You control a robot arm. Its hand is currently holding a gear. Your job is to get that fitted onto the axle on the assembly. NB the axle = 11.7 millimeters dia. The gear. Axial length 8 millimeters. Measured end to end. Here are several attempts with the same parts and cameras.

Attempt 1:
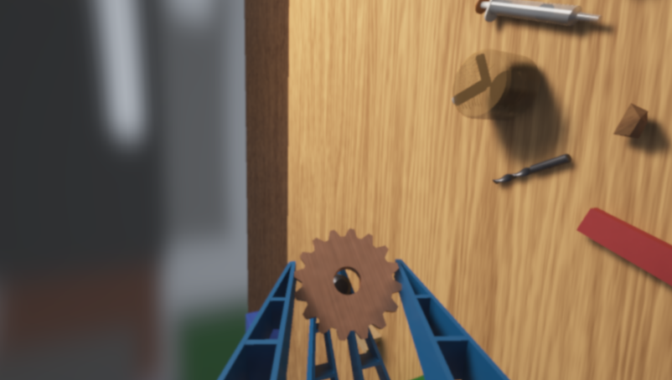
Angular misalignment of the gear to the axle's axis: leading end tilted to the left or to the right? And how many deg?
11° right

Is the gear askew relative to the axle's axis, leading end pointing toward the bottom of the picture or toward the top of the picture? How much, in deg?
13° down

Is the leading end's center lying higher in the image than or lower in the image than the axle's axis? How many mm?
2.7 mm higher
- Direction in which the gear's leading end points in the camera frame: [0.01, 0.44, 0.90]

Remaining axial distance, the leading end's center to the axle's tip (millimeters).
Hard to tell when looking along the axis: probably 0 to 16 mm. A look from the side would help.

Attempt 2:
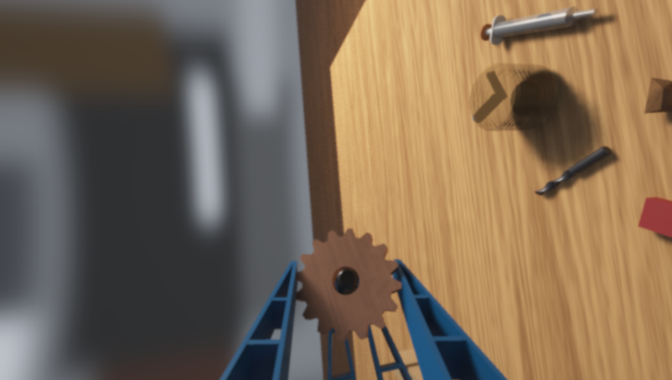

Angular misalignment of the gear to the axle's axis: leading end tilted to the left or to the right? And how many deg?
9° right

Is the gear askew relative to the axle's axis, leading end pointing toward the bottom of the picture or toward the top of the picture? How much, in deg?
0°

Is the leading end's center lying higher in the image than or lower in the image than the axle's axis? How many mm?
4.2 mm lower
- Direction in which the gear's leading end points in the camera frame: [0.21, 0.43, 0.88]

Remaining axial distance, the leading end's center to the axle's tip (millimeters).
Hard to tell when looking along the axis: probably 0 to 18 mm. A look from the side would help.

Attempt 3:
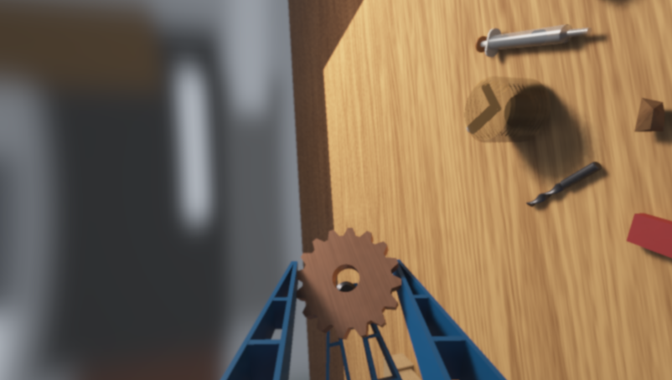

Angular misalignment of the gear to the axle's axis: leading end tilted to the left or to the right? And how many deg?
13° right

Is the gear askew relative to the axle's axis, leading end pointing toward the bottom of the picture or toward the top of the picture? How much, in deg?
5° down

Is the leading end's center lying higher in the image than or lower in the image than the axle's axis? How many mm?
3.1 mm higher
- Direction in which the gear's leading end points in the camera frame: [0.24, 0.51, 0.83]

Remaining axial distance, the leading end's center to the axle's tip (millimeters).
Hard to tell when looking along the axis: probably 4 to 22 mm. A look from the side would help.
